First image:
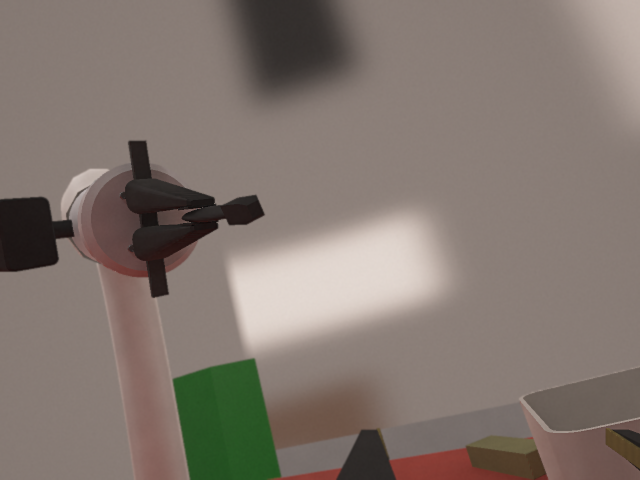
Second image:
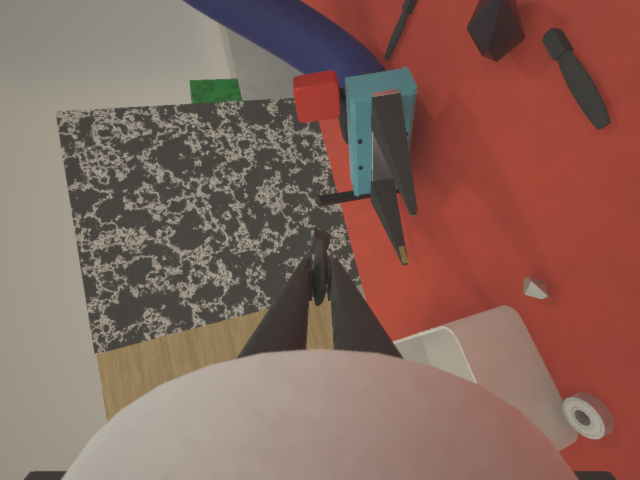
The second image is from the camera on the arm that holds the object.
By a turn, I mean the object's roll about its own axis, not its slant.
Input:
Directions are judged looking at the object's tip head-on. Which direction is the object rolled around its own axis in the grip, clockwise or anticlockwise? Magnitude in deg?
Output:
18 deg anticlockwise
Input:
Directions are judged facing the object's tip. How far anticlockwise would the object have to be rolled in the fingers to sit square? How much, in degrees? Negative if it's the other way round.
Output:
-18
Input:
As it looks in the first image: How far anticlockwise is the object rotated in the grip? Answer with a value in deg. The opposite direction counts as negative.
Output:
18
